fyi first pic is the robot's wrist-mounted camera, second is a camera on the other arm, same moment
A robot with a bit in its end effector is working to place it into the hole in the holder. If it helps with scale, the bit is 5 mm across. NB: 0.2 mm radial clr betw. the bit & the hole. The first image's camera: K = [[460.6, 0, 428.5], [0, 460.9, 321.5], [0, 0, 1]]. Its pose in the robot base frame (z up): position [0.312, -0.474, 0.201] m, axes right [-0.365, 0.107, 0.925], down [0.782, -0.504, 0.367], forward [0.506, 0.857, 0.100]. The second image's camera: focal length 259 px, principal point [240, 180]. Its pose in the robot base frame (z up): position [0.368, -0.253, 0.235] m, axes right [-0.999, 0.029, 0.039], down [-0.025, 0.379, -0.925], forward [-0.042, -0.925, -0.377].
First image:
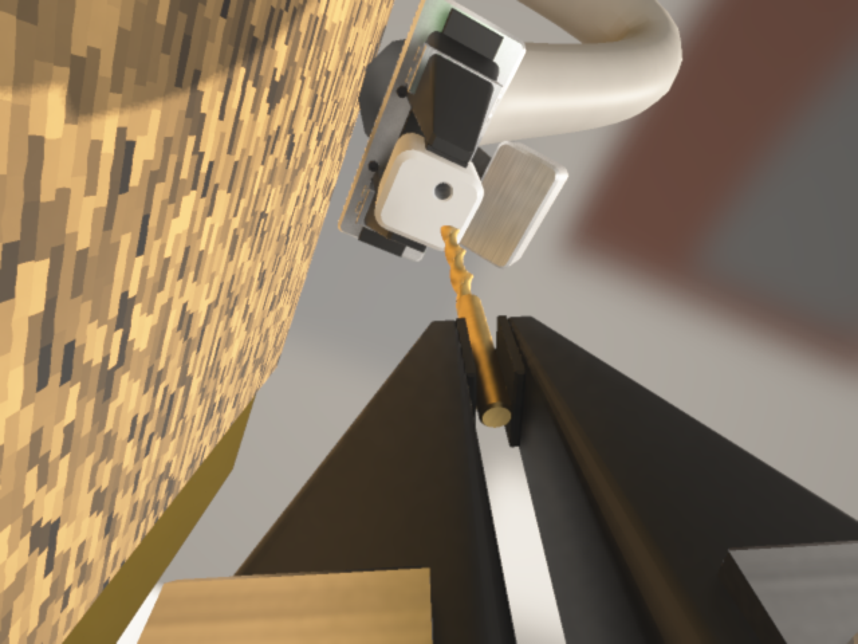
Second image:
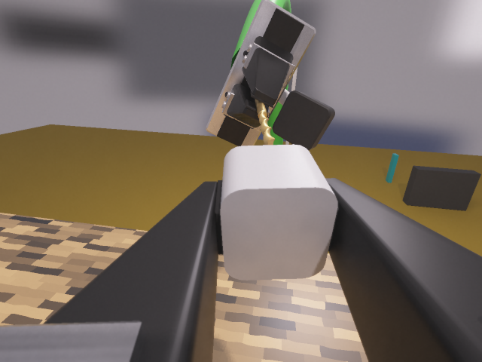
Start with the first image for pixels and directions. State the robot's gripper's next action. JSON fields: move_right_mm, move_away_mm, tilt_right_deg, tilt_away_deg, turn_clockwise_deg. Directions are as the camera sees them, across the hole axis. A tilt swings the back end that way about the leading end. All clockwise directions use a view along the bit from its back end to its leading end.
{"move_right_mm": 0.1, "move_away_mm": -1.5, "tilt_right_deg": -1, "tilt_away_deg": 0, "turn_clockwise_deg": 0}
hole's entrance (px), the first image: [442, 191]
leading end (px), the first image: [449, 229]
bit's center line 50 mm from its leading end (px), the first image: [477, 341]
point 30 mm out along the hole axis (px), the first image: [450, 229]
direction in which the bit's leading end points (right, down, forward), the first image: [-0.06, -0.55, 0.83]
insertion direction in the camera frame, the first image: [-0.04, -0.55, 0.83]
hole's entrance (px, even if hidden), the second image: [284, 178]
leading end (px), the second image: [270, 144]
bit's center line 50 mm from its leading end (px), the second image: [260, 108]
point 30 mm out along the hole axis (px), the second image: [272, 142]
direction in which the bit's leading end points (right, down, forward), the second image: [0.01, 0.53, -0.84]
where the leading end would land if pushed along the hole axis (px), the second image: [280, 176]
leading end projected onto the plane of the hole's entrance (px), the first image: [443, 196]
